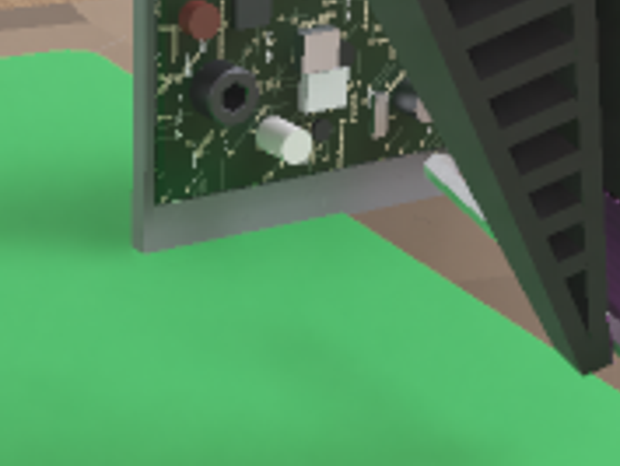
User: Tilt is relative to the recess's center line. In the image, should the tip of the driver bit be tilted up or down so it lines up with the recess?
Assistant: down

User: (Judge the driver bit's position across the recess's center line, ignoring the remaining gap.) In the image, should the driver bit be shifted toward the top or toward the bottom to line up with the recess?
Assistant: Toward the bottom

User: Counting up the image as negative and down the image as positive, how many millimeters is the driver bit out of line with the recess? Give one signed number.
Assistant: -4.6 mm

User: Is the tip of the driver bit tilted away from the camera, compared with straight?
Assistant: Yes

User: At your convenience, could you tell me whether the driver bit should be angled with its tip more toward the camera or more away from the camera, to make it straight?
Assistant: Toward

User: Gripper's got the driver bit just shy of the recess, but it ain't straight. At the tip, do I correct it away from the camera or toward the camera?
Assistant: Toward

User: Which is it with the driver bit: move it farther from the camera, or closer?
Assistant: Move it closer to the camera, 8.6 mm.

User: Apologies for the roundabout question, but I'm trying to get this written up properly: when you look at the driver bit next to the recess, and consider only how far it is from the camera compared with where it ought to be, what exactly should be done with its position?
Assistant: Move it closer to the camera
